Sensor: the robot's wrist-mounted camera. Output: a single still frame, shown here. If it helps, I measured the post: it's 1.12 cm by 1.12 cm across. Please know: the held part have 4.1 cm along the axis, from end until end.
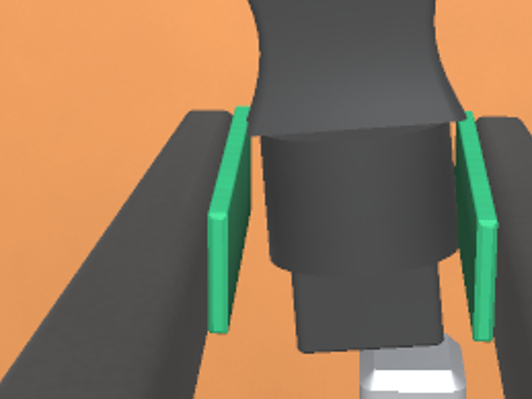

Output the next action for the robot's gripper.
Tilt the held part's tail end 4 deg right and 8 deg towards the camera, pivoting on its leading end. Shift the held part 4.4 mm right and 2.4 mm towards the camera. Then push it straight on.

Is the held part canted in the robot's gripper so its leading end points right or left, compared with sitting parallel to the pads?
Right

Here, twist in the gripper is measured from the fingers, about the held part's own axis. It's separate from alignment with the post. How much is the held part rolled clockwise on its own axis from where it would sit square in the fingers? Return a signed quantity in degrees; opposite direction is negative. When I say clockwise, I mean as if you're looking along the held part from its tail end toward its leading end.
1

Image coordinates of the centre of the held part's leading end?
(370,325)

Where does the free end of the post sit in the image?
(411,350)

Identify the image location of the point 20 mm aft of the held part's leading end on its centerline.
(355,144)

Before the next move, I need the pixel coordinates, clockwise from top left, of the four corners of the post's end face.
(373,332), (446,333), (451,370), (373,369)

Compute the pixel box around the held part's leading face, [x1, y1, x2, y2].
[296, 299, 445, 355]

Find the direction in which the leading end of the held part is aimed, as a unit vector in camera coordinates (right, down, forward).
[0.08, 1.00, 0.01]

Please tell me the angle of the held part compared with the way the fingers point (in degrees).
102

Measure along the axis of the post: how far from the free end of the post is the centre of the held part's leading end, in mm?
1.6 mm

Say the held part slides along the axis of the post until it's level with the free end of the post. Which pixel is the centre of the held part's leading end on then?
(370,339)
